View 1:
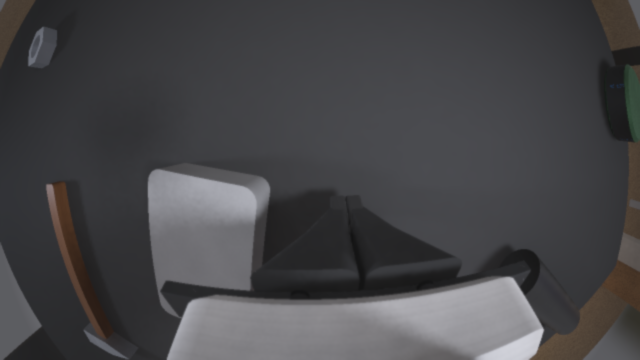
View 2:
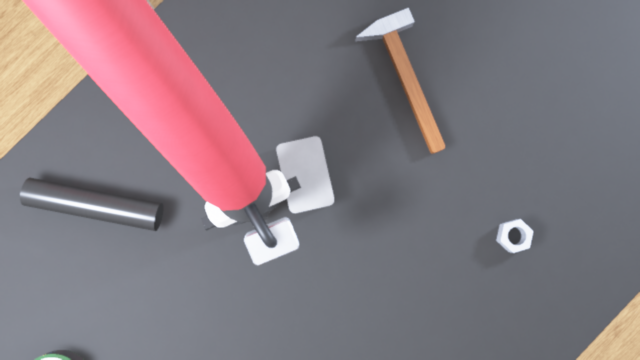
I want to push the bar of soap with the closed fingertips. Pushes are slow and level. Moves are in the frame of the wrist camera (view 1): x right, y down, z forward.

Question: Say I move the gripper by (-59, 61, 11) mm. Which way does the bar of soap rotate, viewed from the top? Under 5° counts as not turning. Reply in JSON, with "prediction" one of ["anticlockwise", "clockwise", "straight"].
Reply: {"prediction": "clockwise"}

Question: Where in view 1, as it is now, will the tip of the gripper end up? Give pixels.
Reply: (243, 303)
